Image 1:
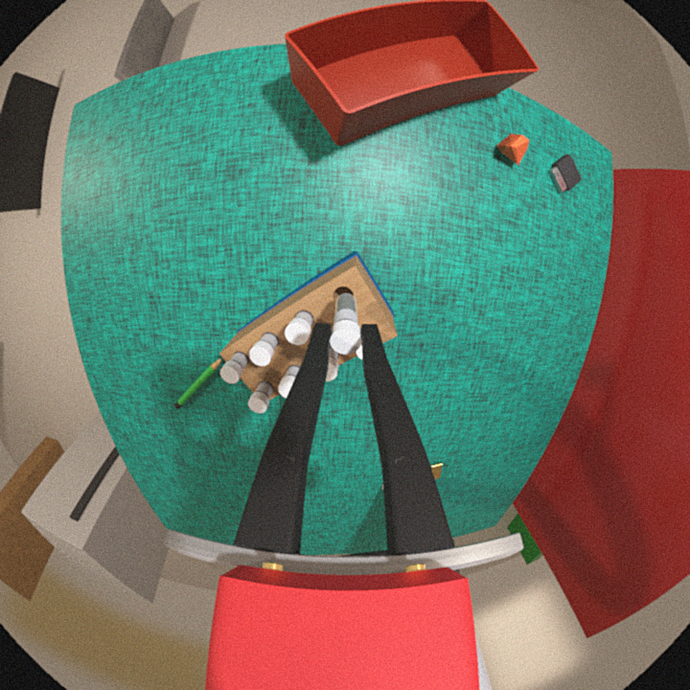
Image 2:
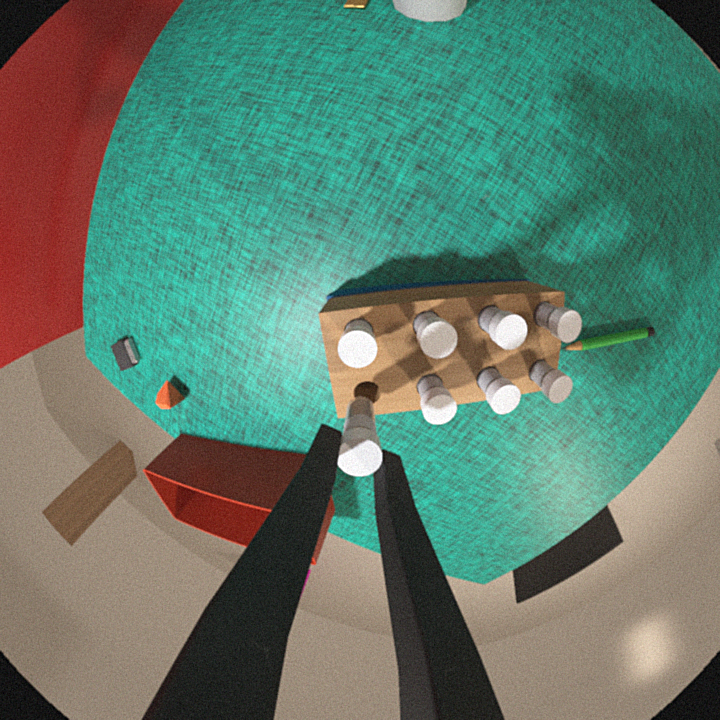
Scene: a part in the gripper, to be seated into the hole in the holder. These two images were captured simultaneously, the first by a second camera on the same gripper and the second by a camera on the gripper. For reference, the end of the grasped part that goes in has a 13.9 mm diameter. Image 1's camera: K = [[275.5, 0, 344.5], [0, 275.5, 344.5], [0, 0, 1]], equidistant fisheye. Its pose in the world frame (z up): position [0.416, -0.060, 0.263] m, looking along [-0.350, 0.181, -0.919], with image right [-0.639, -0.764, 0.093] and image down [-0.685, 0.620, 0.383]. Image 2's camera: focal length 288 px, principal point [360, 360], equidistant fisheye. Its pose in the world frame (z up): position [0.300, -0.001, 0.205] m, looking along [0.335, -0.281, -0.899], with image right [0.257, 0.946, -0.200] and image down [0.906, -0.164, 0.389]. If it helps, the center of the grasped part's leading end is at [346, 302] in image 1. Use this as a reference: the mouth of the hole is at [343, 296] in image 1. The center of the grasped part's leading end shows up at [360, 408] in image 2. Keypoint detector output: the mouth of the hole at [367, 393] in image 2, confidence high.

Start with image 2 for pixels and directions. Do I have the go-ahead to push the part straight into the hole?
Not yet. Tilt the part's back end 8° away from the viewer, pivoting on its tip. Move the part 3.5 mm to the right. Then push it straight in.
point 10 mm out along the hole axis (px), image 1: [342, 300]
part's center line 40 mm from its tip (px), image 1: [345, 335]
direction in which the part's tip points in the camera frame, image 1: [0.01, -0.59, 0.81]
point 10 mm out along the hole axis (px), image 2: [367, 402]
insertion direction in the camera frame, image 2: [0.02, -0.37, 0.93]
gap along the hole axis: 16.5 mm
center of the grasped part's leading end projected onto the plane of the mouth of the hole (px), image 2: [360, 393]
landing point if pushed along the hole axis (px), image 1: [347, 294]
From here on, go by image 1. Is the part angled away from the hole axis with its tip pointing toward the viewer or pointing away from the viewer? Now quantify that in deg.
toward, 7°
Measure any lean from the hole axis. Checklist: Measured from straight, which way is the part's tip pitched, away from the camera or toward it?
The tip is pitched 7° toward the camera.
